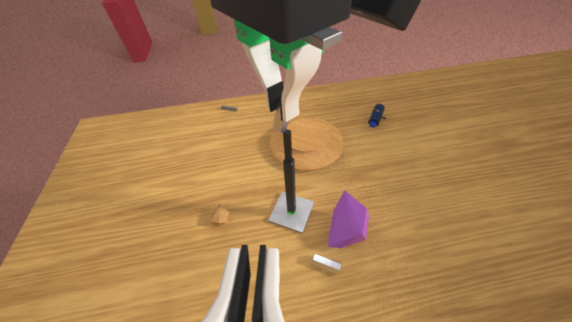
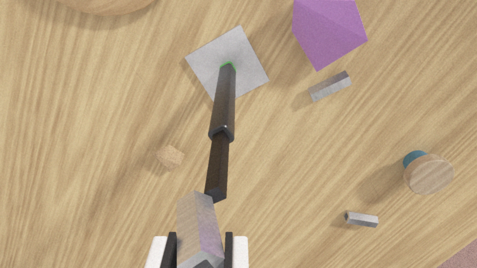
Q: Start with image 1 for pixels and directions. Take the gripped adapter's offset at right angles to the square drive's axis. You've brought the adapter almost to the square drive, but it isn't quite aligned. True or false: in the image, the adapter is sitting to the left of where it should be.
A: True
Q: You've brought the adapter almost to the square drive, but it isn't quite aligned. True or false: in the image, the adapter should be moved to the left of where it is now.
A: False
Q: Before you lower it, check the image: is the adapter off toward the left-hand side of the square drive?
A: Yes
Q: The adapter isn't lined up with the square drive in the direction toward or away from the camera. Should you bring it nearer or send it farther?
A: Nearer
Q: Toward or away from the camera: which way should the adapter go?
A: Toward the camera
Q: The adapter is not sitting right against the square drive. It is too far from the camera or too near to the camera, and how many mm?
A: Too far from the camera, by 3.9 mm.
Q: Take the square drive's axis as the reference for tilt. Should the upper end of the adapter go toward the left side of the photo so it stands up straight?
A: Yes
